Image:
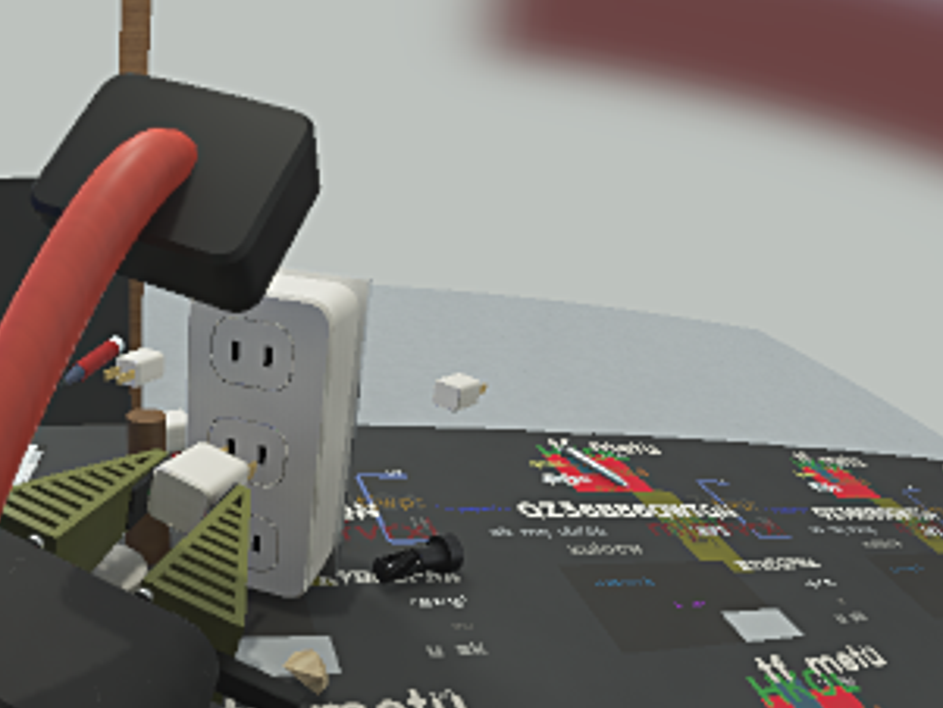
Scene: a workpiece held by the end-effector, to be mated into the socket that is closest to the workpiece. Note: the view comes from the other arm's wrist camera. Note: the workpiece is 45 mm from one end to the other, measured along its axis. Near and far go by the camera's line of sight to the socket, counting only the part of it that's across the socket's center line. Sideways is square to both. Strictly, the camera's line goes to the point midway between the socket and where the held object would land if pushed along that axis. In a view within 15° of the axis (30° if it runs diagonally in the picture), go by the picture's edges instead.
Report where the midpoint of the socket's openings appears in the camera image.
x=246, y=451
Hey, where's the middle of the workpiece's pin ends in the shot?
x=239, y=461
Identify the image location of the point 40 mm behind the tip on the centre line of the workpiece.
x=184, y=498
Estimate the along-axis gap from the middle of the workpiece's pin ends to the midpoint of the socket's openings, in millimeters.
7 mm
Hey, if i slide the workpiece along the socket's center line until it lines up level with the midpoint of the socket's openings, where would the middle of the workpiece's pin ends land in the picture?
x=247, y=453
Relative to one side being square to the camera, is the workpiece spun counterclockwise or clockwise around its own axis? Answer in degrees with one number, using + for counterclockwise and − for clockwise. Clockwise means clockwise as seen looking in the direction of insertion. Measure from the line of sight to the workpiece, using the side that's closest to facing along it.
+35.2
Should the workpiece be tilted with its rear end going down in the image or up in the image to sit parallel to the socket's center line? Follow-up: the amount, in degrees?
Down, 5.2 degrees
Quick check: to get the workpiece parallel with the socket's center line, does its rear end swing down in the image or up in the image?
Down
